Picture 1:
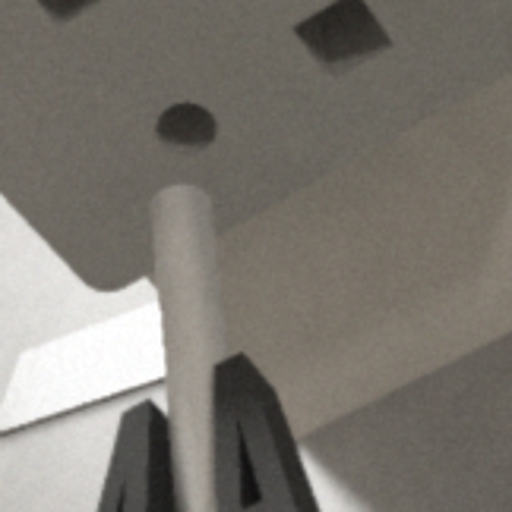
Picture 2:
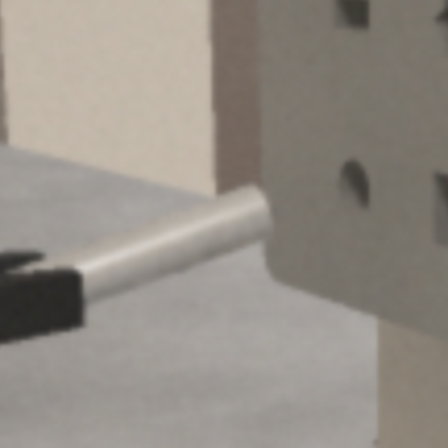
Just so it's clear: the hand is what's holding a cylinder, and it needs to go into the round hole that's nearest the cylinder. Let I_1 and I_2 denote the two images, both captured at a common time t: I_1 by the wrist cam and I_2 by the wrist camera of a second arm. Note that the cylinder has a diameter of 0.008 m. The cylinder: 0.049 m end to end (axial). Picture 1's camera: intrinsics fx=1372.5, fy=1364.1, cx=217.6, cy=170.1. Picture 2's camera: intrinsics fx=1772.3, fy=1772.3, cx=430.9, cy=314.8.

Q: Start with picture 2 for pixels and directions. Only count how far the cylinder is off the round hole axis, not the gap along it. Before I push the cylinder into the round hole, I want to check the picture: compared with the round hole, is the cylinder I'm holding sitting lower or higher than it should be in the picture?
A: lower
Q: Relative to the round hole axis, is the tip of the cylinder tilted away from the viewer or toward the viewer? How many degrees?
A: Toward, 7°
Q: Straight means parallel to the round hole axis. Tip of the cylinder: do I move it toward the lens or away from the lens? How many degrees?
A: Away from the lens, 7°
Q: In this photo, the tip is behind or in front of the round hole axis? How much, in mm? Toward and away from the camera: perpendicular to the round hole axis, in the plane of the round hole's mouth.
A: Behind, 2.8 mm
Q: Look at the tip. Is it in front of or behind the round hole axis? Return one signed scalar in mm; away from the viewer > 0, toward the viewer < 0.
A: 2.8
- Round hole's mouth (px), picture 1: (186, 129)
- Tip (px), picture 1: (179, 198)
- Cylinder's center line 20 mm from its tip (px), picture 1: (193, 322)
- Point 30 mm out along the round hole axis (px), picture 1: (187, 259)
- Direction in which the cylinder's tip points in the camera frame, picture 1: [-0.10, -0.74, 0.67]
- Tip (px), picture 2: (267, 209)
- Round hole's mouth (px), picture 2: (354, 189)
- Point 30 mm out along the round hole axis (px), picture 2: (159, 209)
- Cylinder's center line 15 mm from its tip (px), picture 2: (169, 245)
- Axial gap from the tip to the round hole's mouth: 12.6 mm
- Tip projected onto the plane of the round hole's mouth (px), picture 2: (345, 200)
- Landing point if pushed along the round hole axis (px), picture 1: (179, 148)
